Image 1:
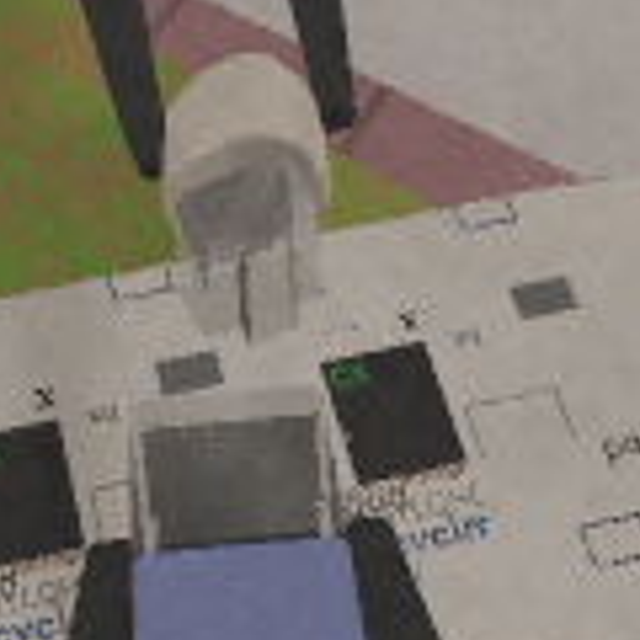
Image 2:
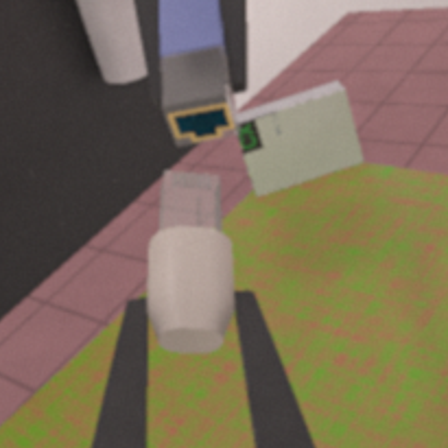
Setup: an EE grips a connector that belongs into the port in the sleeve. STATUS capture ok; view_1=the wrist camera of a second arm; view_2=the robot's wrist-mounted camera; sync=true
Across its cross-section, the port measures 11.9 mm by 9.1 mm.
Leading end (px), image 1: [250, 291]
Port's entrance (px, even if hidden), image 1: [232, 465]
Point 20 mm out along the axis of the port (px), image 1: [218, 315]
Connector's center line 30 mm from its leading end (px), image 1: [242, 118]
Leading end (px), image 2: [189, 181]
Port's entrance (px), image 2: [201, 121]
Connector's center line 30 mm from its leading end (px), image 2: [190, 318]
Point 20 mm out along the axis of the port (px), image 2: [207, 193]
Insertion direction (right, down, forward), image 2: [-0.04, -0.69, 0.73]
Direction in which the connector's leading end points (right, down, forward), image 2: [0.01, -0.69, 0.72]
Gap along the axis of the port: 19 mm
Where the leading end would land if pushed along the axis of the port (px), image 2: [185, 114]
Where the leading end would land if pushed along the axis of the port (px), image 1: [266, 431]
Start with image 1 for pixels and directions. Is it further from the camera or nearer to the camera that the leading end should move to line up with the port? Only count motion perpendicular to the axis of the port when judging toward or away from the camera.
Further
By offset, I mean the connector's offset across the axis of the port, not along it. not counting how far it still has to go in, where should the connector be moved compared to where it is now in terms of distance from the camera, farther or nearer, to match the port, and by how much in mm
farther, 3 mm
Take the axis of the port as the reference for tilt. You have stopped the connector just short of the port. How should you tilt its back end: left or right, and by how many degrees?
Left, 2.5°
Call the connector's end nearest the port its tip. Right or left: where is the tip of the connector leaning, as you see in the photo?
left
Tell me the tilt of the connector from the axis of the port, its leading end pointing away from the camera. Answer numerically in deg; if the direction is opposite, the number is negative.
0.0
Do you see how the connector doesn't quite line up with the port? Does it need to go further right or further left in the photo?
It needs to go further left.
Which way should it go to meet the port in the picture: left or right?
Left
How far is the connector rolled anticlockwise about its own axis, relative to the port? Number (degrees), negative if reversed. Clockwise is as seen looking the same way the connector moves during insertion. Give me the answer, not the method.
-21.1
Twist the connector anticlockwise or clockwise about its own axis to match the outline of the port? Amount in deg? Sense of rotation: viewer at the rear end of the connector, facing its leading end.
Anticlockwise, 21.1 degrees
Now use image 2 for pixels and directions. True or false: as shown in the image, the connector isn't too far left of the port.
False
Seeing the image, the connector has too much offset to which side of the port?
The left
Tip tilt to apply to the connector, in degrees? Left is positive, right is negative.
+2.5°
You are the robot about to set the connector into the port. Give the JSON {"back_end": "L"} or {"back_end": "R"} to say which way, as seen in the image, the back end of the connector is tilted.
{"back_end": "L"}
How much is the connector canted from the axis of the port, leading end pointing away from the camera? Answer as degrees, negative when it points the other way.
-0.4
